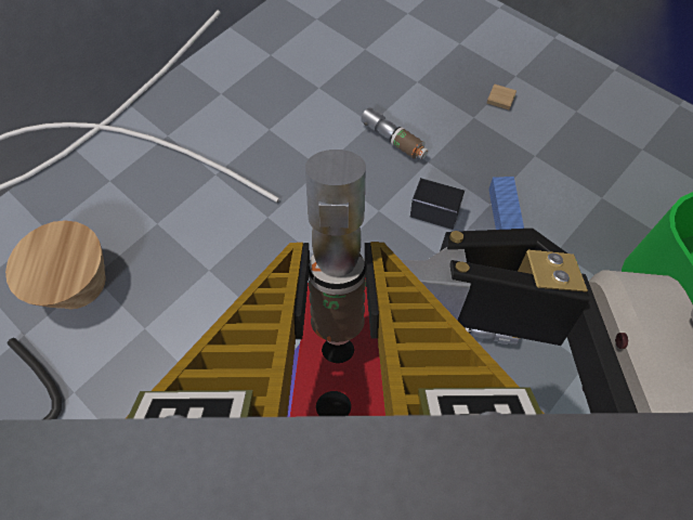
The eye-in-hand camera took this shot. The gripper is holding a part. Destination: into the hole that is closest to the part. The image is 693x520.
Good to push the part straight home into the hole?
No. Move the part 1 mm away from the viewer. Then push it straight in.
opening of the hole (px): (338, 349)
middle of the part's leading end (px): (337, 333)
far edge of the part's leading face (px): (337, 322)
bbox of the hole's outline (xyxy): [321, 336, 354, 363]
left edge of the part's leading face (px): (323, 333)
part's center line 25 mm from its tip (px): (336, 269)
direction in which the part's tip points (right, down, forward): [0.00, 0.71, 0.71]
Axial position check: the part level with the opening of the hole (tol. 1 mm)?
no
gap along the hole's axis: 8 mm
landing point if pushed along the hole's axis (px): (338, 351)
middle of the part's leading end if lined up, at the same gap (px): (337, 331)
